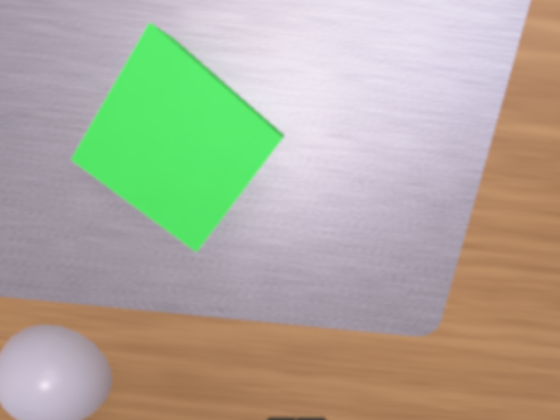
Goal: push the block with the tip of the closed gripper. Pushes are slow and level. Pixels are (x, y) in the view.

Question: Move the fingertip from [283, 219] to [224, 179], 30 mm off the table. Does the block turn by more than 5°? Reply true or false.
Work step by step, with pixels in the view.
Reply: In the view, it goes mostly left.
The center of mass is at [185, 146]. Projected to the push's height, it's at [178, 148].
The push's line passes through the center of mass.
Pushing left, through the center of mass, slides it with almost no turn.
Answer: false
